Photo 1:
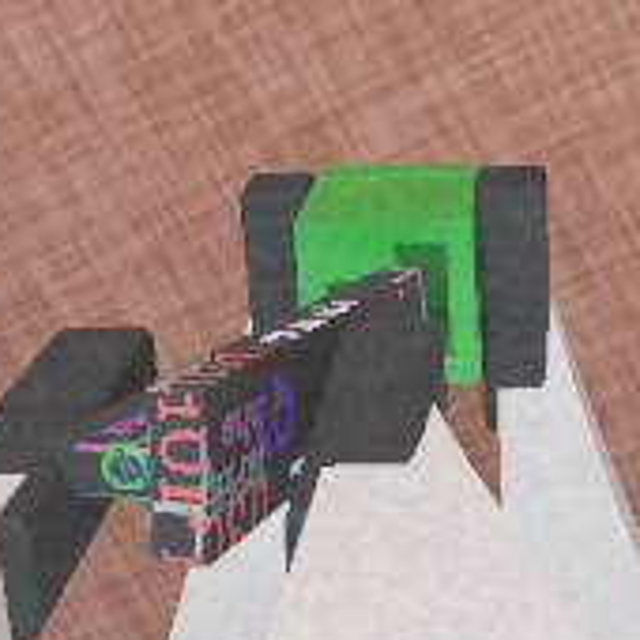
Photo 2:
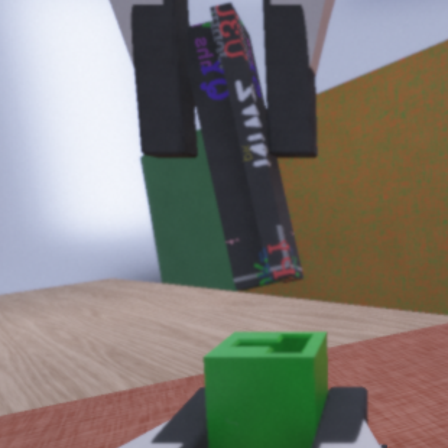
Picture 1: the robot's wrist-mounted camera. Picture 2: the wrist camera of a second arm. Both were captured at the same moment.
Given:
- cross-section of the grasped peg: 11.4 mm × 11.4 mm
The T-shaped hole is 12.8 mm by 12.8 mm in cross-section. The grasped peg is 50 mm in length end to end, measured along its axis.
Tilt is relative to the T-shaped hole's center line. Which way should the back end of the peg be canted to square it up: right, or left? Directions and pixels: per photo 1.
It should be canted right.

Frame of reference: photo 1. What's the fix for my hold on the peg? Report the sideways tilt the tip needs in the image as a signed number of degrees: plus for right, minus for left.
-15°

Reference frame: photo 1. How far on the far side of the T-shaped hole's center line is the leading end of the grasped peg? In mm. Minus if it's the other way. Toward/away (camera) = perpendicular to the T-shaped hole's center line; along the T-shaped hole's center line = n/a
-2

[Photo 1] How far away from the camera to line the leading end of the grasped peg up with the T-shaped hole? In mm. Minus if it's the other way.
2

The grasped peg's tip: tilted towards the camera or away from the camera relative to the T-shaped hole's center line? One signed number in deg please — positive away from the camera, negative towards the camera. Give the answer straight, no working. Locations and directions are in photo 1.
7
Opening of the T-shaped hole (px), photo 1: [387, 305]
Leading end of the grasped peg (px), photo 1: [372, 322]
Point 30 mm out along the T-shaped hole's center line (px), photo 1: [357, 433]
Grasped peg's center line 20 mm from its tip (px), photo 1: [296, 368]
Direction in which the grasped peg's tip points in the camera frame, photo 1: [0.24, -0.07, 0.97]
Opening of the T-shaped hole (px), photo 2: [270, 343]
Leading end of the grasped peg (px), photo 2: [268, 284]
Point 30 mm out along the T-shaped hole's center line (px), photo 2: [263, 176]
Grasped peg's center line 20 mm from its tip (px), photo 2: [245, 179]
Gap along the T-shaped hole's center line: 11 mm
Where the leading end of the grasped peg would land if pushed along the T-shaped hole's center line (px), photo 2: [270, 339]
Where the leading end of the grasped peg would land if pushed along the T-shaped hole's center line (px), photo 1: [381, 284]
